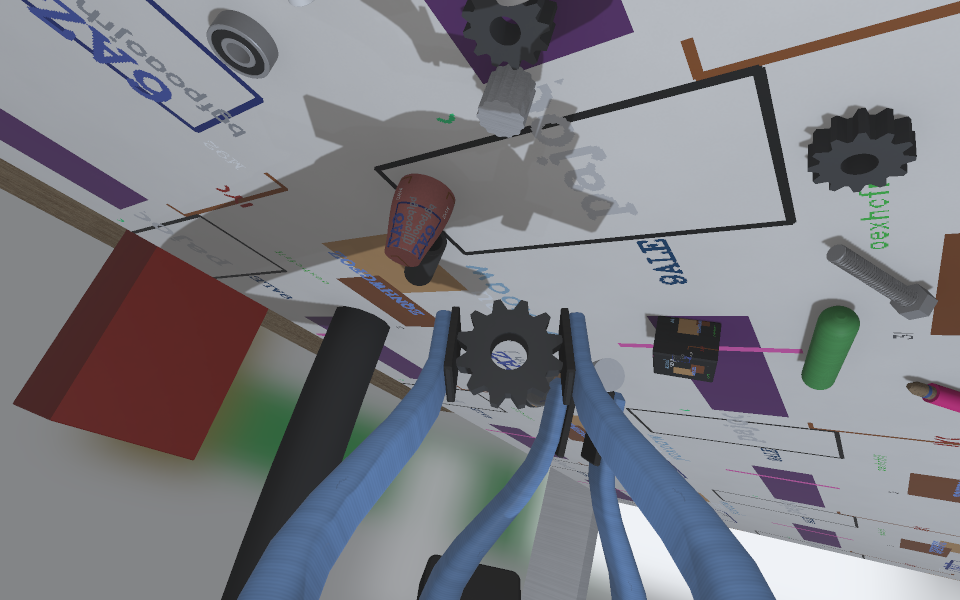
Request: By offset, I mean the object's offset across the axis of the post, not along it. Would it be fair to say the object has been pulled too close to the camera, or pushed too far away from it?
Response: pulled

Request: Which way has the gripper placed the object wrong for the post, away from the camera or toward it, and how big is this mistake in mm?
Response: Toward the camera, 26 mm.

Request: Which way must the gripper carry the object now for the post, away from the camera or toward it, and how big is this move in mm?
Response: Away from the camera, 26 mm.

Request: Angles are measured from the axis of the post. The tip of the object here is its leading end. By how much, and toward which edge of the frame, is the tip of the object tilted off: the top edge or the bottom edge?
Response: 7.4° toward the bottom edge

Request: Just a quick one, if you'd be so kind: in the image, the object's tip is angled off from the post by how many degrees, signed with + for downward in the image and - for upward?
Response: +7.4°

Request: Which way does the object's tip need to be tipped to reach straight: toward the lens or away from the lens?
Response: Toward the lens, by 9.5°.

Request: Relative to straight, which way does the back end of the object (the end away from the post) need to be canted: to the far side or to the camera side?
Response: Far side

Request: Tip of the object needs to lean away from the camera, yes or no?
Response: No

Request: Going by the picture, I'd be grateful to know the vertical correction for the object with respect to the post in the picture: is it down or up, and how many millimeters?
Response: Down, 14 mm

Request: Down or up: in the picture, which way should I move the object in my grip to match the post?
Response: down
